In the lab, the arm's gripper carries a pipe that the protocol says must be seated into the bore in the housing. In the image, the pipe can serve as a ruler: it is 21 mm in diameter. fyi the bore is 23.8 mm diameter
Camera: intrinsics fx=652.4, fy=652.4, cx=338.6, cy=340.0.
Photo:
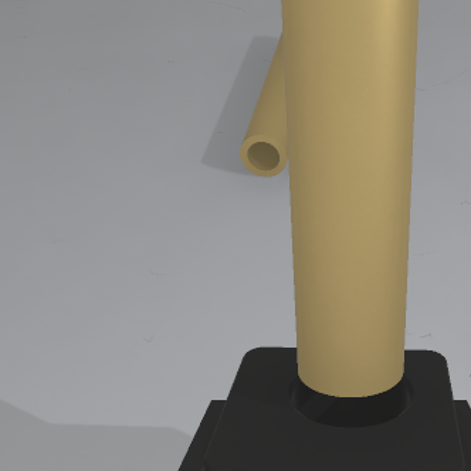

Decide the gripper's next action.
It's lined up and straight, so slide it straight in.
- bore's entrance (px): [350, 390]
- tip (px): [350, 369]
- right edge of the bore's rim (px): [409, 390]
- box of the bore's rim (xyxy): [292, 362, 409, 424]
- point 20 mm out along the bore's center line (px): [350, 300]
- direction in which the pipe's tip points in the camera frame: [0.01, 0.89, 0.46]
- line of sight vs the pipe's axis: 59.9°
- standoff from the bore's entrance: 5 mm
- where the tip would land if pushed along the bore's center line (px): [350, 390]
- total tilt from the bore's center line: 0.0°
